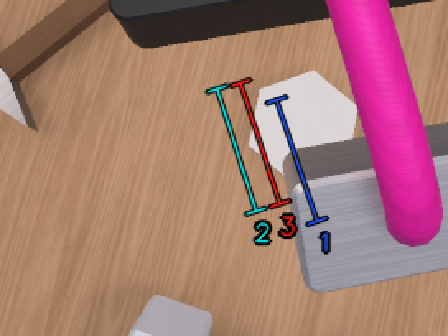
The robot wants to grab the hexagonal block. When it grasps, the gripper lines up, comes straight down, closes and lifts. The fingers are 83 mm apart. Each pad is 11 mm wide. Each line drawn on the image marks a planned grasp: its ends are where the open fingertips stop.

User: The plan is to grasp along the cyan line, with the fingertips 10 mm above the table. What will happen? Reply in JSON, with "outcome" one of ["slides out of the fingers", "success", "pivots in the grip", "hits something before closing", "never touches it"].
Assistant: {"outcome": "never touches it"}
